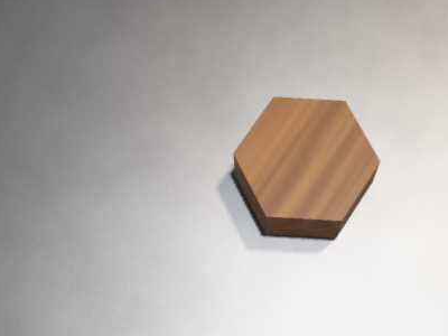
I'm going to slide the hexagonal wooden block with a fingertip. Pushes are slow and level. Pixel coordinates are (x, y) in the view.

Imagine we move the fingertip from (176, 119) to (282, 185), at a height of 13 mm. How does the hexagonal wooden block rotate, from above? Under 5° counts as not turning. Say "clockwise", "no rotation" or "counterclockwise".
counterclockwise
